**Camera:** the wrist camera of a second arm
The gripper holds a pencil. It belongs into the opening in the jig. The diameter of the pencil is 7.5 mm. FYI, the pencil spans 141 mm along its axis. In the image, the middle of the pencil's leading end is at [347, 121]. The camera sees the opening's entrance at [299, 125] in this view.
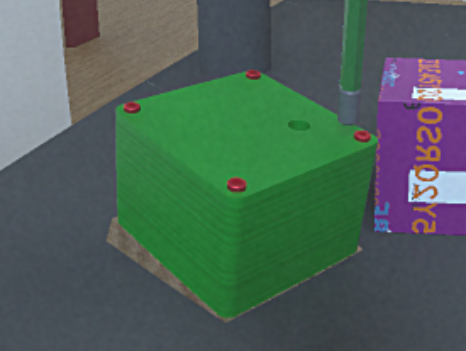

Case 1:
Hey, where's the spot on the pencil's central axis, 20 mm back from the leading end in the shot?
[351, 71]
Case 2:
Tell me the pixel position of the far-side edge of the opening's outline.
[300, 120]
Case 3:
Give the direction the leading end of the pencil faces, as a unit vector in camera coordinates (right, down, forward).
[-0.06, 0.86, 0.51]
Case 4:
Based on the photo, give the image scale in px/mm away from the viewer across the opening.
1.3
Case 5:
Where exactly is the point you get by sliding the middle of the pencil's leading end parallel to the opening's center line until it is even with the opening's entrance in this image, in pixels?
[345, 134]
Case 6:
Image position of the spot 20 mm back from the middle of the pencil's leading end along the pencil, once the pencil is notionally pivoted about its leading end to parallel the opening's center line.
[356, 70]
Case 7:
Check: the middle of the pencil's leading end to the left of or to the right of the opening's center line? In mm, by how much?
Right, 17 mm
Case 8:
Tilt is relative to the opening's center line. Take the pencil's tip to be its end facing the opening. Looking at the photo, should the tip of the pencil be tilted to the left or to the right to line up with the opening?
To the left.
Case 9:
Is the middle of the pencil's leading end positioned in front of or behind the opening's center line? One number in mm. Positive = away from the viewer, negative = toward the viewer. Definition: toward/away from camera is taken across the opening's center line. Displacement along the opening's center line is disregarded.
-2
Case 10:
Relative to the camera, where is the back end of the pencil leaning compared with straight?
Toward the camera
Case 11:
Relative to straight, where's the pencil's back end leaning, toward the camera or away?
It's leaning toward the camera.
